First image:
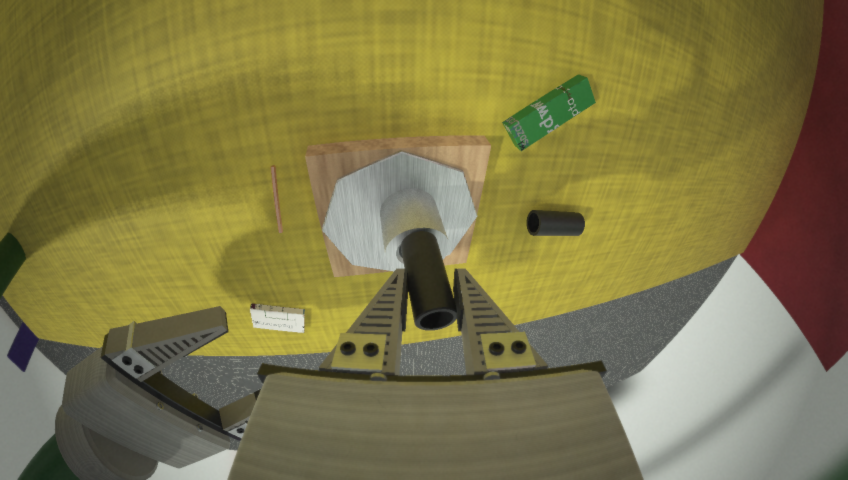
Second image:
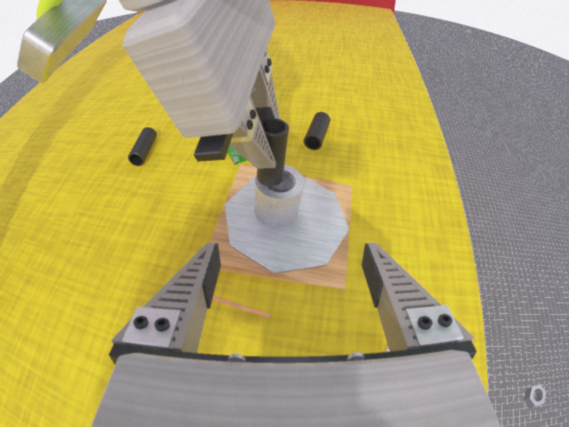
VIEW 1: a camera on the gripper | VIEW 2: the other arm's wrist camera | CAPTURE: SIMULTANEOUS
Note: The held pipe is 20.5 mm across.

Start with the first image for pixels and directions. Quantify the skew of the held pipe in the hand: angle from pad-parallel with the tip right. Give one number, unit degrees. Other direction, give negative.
-10
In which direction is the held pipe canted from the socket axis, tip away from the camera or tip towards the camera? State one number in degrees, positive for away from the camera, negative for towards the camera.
0
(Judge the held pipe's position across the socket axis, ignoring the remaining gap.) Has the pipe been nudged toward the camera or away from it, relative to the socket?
Toward it
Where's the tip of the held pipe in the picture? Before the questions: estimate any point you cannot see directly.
(419, 244)
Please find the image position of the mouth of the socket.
(417, 251)
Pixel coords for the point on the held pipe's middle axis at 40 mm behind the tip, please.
(433, 305)
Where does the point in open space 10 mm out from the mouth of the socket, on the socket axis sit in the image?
(420, 264)
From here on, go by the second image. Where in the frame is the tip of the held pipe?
(269, 176)
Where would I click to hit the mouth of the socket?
(279, 180)
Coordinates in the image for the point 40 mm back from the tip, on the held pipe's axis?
(273, 135)
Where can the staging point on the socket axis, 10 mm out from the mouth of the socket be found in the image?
(280, 171)
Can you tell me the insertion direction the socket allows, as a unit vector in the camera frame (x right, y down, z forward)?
[-0.09, 0.62, 0.78]
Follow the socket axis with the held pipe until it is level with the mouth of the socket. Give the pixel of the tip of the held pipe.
(269, 178)
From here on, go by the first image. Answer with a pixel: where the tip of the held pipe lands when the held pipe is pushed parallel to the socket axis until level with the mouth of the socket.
(418, 242)
